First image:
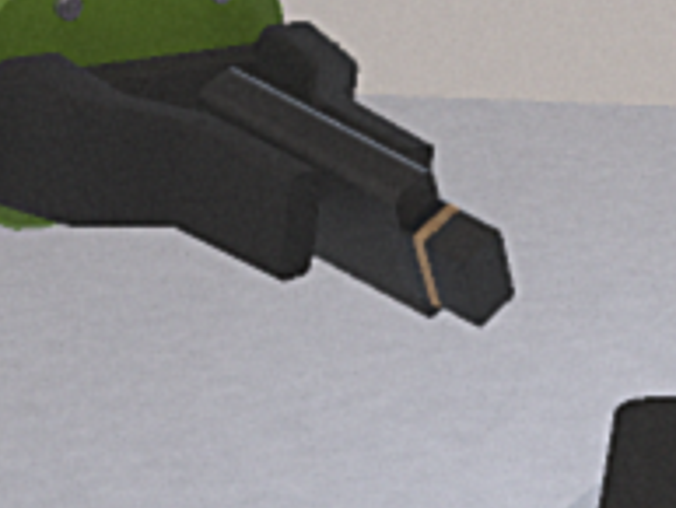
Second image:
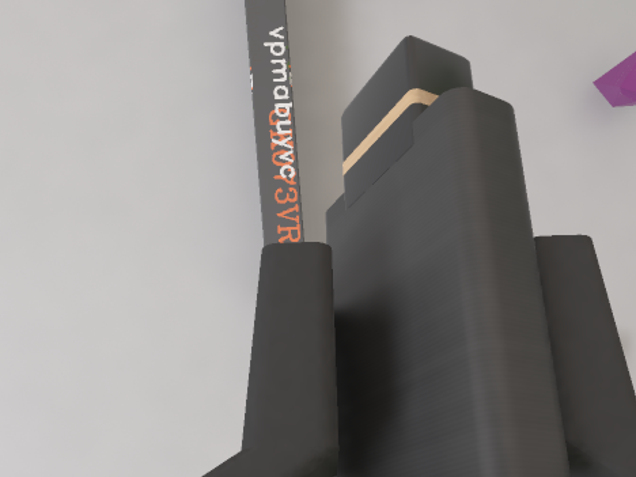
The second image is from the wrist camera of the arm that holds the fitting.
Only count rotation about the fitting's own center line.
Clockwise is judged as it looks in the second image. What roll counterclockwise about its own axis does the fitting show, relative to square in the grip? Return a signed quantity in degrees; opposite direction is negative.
-28
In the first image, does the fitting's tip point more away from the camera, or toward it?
toward
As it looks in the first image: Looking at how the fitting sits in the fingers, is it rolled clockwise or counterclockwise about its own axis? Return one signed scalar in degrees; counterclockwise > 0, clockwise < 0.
28
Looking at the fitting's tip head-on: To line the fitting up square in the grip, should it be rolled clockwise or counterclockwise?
clockwise
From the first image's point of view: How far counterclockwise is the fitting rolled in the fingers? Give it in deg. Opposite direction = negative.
28
